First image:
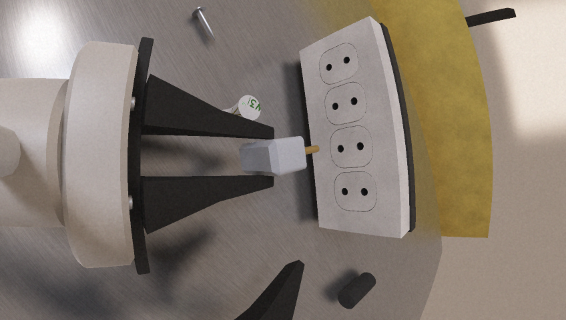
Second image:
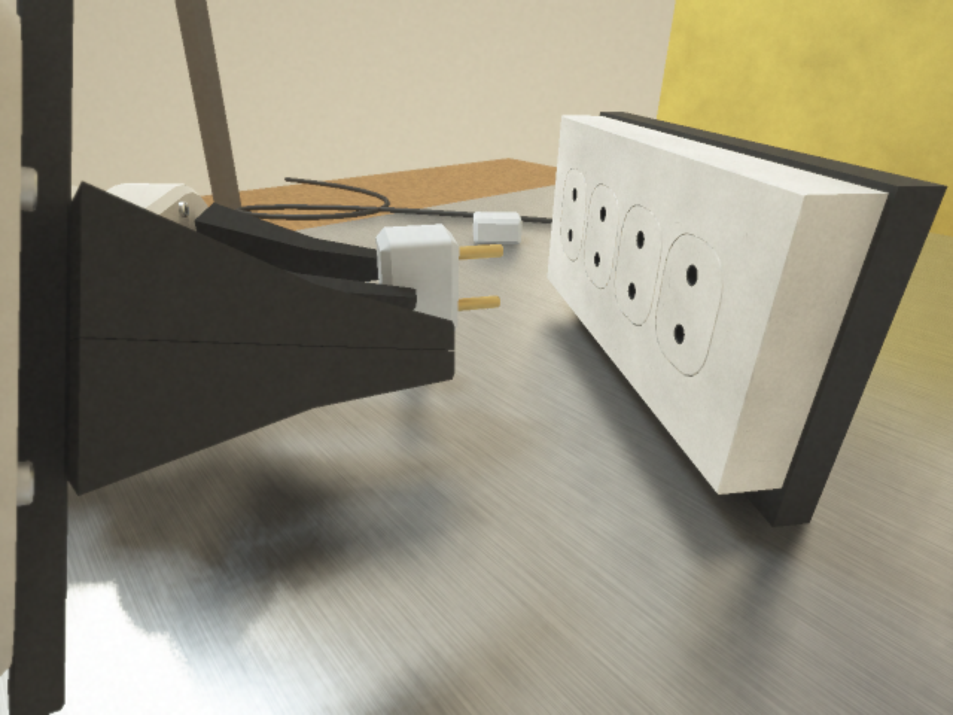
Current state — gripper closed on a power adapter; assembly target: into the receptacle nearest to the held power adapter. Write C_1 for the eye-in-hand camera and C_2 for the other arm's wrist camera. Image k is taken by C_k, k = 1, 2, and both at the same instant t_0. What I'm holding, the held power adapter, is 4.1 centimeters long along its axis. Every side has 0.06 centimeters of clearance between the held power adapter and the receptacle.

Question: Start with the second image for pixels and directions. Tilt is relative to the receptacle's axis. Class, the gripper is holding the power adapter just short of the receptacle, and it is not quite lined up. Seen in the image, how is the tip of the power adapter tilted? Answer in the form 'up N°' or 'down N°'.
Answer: up 2°
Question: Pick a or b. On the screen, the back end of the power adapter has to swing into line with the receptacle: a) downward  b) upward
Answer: b
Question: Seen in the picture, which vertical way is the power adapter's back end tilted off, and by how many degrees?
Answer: Down, 2°
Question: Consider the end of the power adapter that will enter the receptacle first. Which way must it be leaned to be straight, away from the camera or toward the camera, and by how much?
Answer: Toward the camera, 5°
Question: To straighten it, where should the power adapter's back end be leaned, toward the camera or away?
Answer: It should be leaned away from the camera.
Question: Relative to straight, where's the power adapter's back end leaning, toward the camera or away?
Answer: It's leaning toward the camera.
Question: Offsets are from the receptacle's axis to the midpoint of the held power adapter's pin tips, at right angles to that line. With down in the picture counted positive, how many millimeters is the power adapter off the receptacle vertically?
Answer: 2.1 mm
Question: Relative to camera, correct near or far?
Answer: Near
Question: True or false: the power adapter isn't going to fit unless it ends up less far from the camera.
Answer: True
